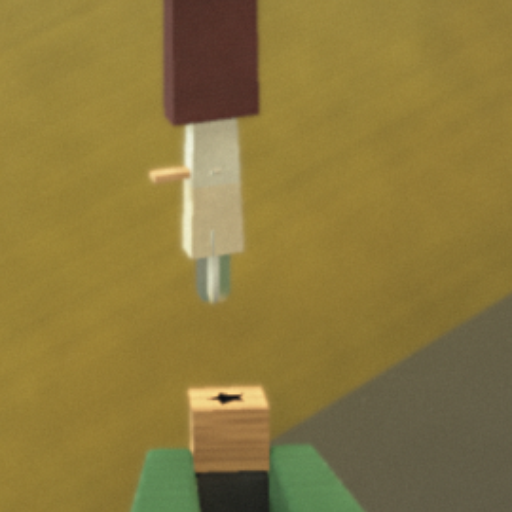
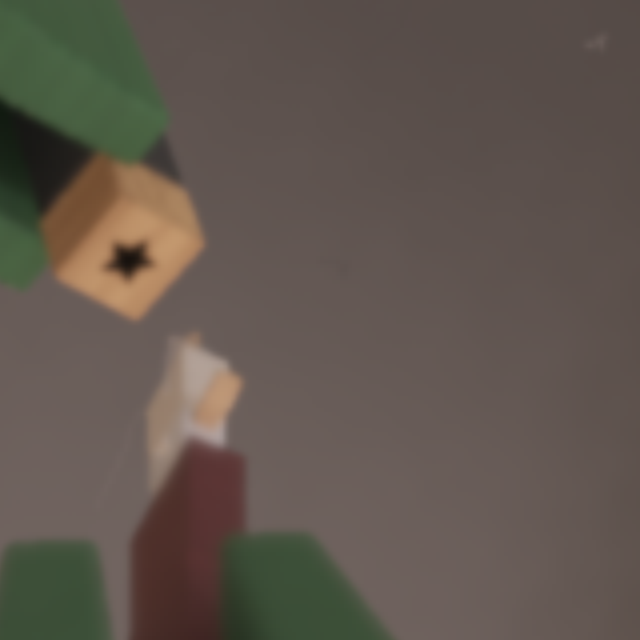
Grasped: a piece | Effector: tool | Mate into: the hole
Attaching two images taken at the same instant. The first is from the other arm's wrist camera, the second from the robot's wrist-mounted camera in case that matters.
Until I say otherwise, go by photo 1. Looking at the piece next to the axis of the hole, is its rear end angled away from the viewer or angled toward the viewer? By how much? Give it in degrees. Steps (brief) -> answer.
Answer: If it were straight, the piece would be seen about 77° from end-on
It's seen about 62° from end-on
Its rear end leans 77 - 62 = 15° toward the viewer, so its tip points away from the viewer
Answer: 15° toward
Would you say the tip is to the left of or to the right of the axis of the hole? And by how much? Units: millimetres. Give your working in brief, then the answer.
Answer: Tip at (213, 299), hole at (227, 398)
Gap along the axis ≈ 11.0 mm
Pushed straight in, it lands at (215, 393)
Its miss has a component of 11.9 px to the left
Scale that way ≈ 8.91 px/mm
Offset = 11.9 / 8.91 = 1.3 mm
Answer: 1.3 mm left
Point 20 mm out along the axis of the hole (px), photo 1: (224, 220)
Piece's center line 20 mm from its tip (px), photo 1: (211, 124)
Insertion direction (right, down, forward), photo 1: [0.05, 0.96, 0.27]
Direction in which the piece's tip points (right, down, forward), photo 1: [0.07, 0.86, 0.51]
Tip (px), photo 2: (187, 346)
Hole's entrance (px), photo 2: (129, 260)
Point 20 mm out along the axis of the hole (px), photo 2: (181, 426)
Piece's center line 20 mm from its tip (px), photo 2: (186, 491)
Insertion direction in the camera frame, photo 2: [-0.09, -0.62, 0.78]
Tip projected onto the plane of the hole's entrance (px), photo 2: (158, 259)
